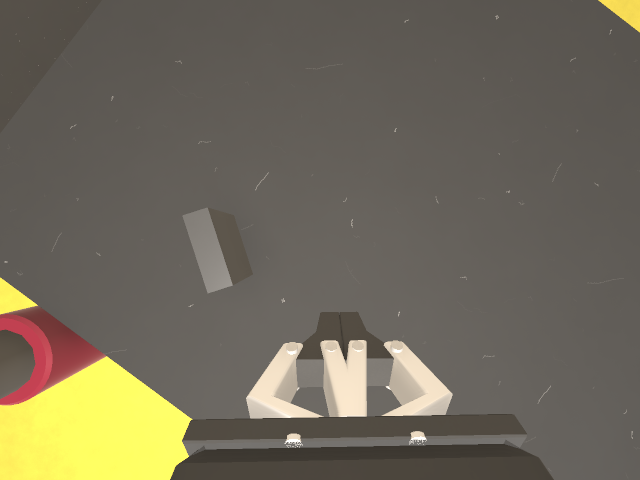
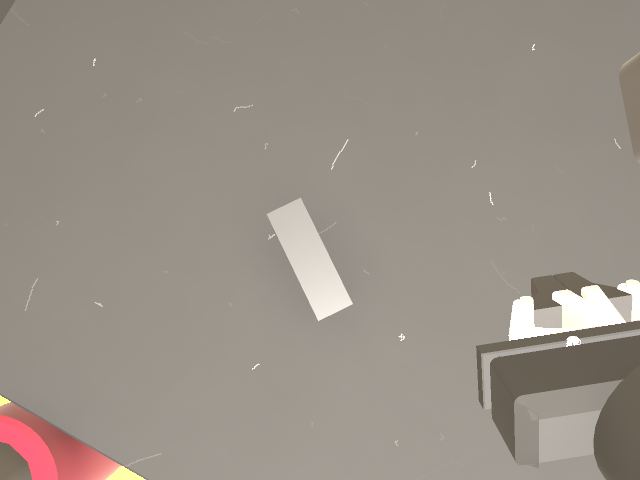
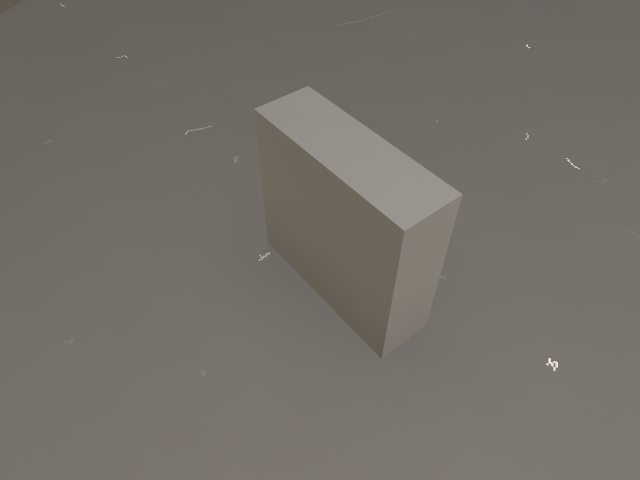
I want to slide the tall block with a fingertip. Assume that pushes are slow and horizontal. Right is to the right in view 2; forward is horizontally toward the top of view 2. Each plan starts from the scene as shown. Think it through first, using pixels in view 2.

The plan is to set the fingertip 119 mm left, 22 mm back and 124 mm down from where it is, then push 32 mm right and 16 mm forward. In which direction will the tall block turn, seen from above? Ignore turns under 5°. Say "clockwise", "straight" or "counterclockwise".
Center of mass: (310, 261)
Path: (284, 327) to (335, 302)
Looking along the push, its line passes 29 mm right of the center of mass.
Pushing on the right turns it counterclockwise.
Answer: counterclockwise

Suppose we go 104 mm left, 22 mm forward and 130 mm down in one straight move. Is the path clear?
Path of the gripper's tip: (552, 292) to (309, 257)
Height above the table: 142 mm to 11 mm
After 109 mm, a finger hits the tall block at (346, 291).
Answer: No

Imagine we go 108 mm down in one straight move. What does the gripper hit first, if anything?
Path of the gripper's tip: (552, 292) to (479, 291)
Height above the table: 142 mm to 33 mm
Nothing is in the way.
Answer: Nothing

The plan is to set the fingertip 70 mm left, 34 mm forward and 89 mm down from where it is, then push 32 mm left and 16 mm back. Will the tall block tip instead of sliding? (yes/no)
Center of mass: (310, 261)
Path: (366, 231) to (310, 259)
The push is 53 mm up, and the edge of the base is 11 mm past the center of mass.
Tipping takes table friction over about 0.2, and most tables have more.
Answer: yes

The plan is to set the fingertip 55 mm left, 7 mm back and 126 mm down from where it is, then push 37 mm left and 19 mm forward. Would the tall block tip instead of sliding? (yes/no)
Center of mass: (310, 261)
Path: (385, 302) to (326, 272)
The push is 16 mm up, and the edge of the base is 12 mm past the center of mass.
Tipping takes table friction over about 0.8, and most tables have less.
Answer: no
